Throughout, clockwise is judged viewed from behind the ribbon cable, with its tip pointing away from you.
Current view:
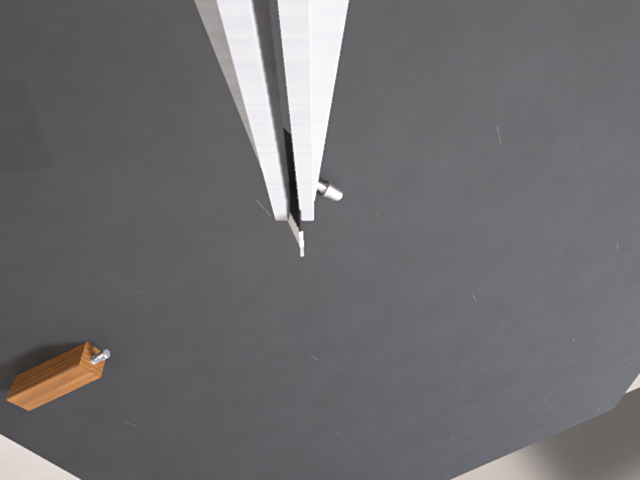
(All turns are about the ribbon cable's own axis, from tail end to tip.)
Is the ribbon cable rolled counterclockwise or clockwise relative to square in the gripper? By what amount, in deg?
counterclockwise, 16°
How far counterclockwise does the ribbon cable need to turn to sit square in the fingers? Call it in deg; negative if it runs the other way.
-16
